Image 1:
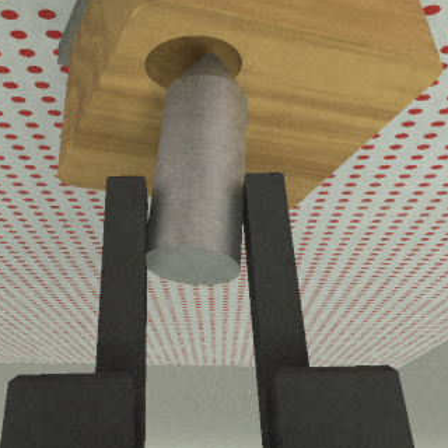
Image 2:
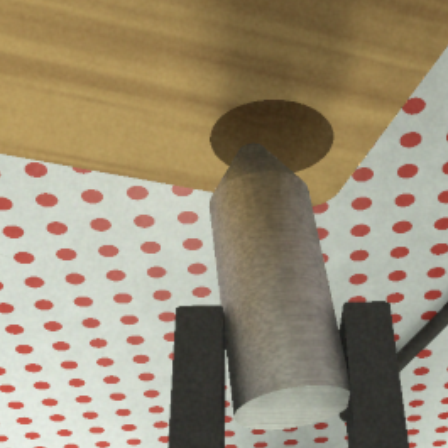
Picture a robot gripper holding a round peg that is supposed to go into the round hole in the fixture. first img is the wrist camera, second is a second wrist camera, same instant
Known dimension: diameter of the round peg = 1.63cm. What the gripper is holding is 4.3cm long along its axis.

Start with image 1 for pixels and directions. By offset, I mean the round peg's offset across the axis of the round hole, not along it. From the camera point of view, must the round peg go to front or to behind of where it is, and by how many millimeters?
To behind, 2.3 mm

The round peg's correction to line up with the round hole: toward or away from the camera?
Away

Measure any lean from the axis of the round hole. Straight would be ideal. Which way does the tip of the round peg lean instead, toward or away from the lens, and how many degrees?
Away from the lens, 2°

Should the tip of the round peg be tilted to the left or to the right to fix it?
The tip should be tilted to the left.

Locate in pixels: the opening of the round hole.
(193, 65)

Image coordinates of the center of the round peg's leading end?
(210, 60)

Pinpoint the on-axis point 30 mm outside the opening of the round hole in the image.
(199, 199)

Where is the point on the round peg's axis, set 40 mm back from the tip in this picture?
(193, 248)

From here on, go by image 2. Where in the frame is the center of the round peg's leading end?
(251, 151)

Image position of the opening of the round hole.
(271, 139)

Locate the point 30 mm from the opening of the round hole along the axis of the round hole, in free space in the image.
(277, 306)

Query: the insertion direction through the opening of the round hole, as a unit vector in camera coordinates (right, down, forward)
[-0.02, -0.74, 0.67]

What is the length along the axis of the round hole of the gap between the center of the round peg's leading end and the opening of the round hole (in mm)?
0.4 mm

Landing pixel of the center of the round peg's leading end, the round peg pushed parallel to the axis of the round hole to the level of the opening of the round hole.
(251, 149)

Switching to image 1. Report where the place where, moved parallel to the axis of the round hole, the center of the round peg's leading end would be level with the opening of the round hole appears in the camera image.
(210, 58)
